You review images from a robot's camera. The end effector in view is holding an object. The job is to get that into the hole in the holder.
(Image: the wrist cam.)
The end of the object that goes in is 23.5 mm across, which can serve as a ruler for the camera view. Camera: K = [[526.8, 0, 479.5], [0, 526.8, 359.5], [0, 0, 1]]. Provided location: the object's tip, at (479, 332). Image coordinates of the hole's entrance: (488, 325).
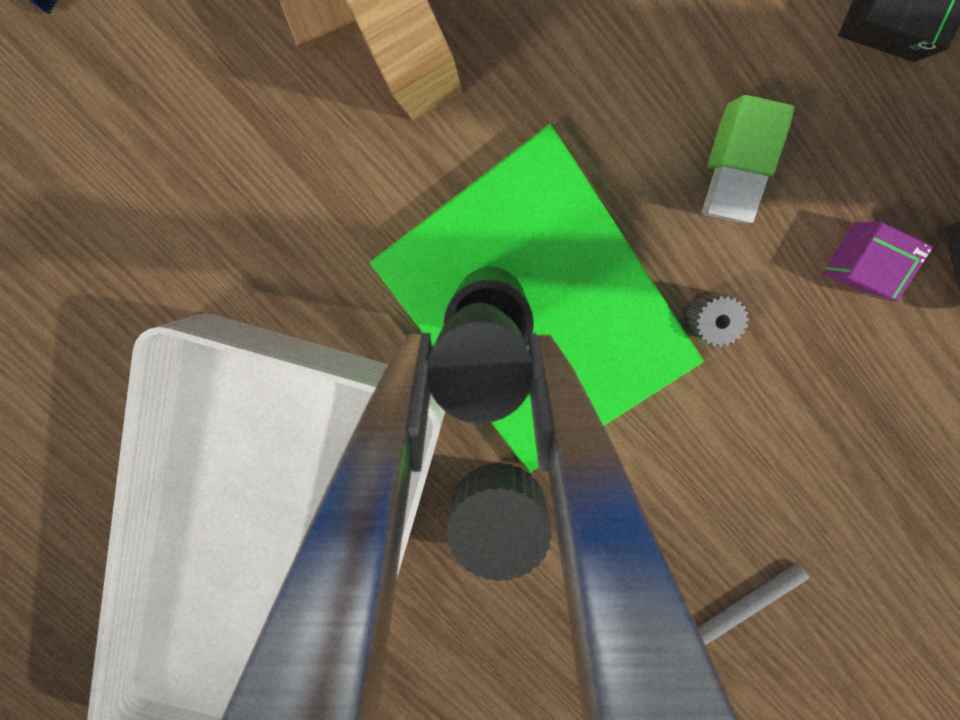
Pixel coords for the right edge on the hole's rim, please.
(525, 325)
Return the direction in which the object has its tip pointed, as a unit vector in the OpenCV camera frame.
[0.00, -0.31, 0.95]
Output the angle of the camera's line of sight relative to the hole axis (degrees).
11
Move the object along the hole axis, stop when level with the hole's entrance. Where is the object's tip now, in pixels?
(481, 325)
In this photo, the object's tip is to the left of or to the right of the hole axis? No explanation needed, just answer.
Left
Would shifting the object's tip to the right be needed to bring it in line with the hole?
Yes
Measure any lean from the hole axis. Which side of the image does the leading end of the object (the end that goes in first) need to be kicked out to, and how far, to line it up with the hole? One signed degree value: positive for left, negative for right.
-2°
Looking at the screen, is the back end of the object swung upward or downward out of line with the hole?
downward
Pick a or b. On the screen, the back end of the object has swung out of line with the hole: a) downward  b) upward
a
